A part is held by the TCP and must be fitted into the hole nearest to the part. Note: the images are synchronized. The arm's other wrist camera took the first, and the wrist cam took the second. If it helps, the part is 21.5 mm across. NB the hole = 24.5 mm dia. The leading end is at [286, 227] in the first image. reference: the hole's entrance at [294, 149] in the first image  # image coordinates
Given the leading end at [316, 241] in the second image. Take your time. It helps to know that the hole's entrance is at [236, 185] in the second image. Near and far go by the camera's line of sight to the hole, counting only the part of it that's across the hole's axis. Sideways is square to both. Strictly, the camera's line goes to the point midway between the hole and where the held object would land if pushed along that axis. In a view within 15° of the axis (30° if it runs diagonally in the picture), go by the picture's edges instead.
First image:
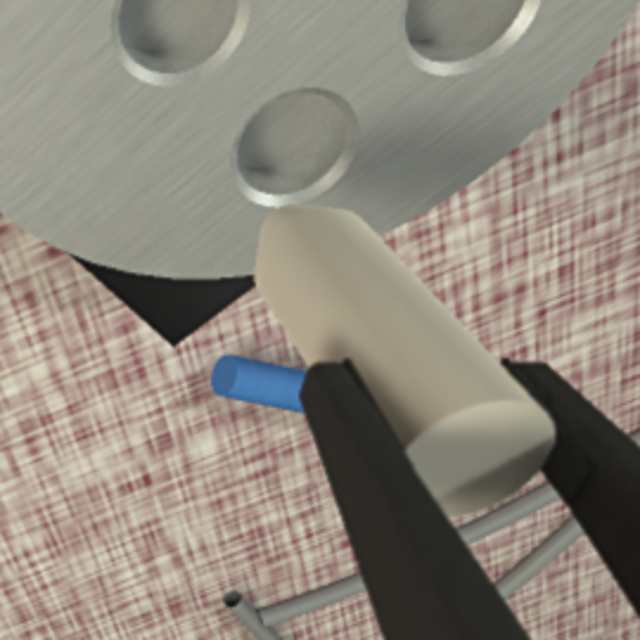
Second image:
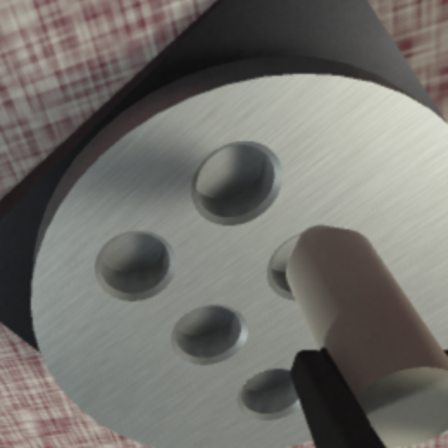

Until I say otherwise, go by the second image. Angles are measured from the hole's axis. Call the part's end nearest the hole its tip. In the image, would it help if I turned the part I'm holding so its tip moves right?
No

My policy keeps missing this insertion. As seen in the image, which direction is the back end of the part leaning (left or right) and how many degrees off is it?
Left, 2 degrees

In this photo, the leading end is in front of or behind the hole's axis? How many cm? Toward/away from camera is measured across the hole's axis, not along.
behind, 0.90 cm

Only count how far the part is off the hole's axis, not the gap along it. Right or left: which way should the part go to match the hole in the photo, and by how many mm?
Left, 11.1 mm
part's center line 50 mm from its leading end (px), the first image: [412, 386]
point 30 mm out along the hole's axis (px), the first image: [346, 213]
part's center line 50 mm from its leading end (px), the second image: [378, 355]
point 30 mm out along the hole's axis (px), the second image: [258, 229]
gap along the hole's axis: 3.62 cm
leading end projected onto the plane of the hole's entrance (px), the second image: [281, 186]
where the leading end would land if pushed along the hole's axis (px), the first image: [231, 149]
